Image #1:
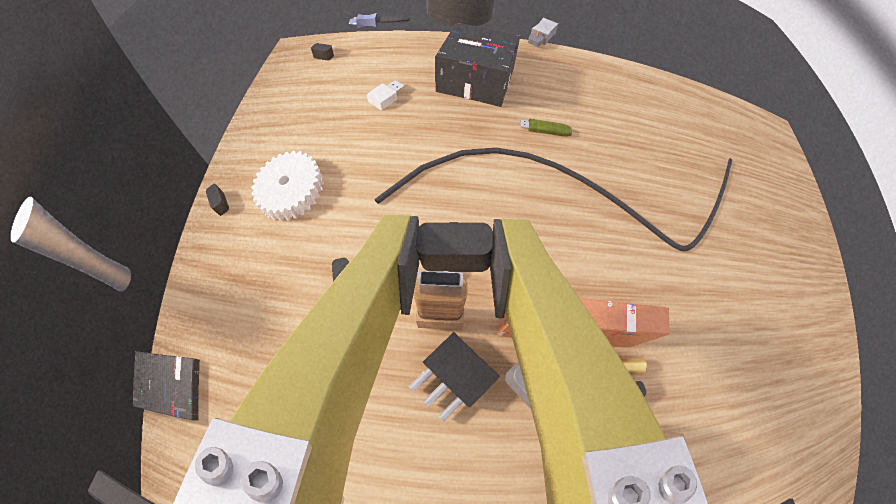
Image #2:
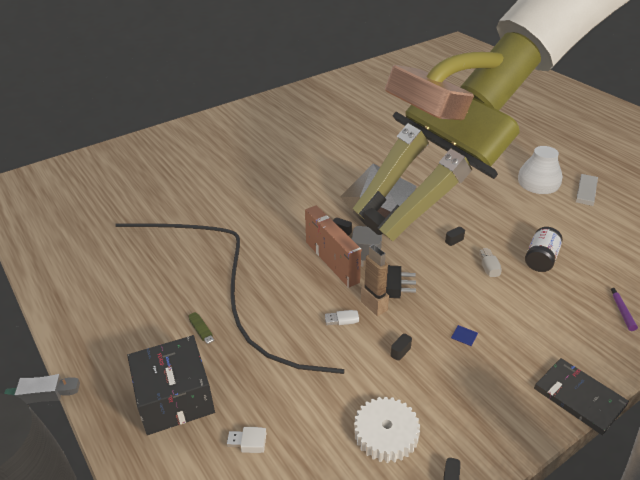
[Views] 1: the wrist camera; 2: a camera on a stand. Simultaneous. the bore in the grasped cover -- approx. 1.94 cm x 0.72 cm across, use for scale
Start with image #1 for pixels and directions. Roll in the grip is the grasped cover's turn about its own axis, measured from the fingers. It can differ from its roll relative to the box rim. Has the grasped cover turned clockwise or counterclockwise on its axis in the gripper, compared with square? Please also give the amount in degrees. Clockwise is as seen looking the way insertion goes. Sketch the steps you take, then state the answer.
Across its leading end, its midline runs from (421, 256) to (490, 257)
Square in the fingers, that would run from (421, 256) to (490, 257)
So it's rolled about 0°
Answer: 0°

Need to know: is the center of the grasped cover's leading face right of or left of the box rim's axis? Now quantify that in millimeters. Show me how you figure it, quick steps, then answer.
Leading end at (456, 256), box rim at (440, 278)
Gap along the axis ≈ 25.1 mm
Pushed straight on, it lands at (453, 280)
Its miss has a component of 13.0 px right
Scale that way ≈ 2.48 px/mm
Offset = 13.0 / 2.48 = 5.2 mm
Answer: Right, 5.2 mm

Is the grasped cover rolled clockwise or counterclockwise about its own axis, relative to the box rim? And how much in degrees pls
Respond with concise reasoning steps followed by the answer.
Across its leading end, its midline runs from (421, 256) to (490, 257)
Matched to the box rim, that would run from (421, 256) to (490, 257)
So it's rolled about 0°
Answer: 0°

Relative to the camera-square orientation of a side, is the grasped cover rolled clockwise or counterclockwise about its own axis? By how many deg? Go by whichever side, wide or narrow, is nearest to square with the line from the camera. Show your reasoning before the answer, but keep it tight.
Across its leading end, its midline runs from (421, 256) to (490, 257)
Square to the camera, that would run from (421, 260) to (490, 253)
So it's rolled about 8° clockwise
Answer: Clockwise, 8°

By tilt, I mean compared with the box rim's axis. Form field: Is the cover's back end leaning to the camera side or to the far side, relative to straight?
The back end leans 4° to the far side.

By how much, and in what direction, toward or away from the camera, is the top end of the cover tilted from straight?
4° away from the camera
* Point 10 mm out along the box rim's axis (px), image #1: (440, 270)
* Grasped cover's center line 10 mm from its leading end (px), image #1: (454, 242)
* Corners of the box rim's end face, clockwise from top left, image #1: (418, 270), (463, 272), (462, 286), (417, 284)
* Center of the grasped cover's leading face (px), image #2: (375, 226)
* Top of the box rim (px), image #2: (377, 250)
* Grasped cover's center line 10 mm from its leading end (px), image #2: (375, 219)
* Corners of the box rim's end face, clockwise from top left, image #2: (368, 246), (373, 243), (386, 253), (381, 256)
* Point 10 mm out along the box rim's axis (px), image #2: (377, 241)
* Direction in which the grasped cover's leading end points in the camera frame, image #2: [0.02, 0.70, 0.72]
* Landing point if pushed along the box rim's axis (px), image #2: (374, 247)
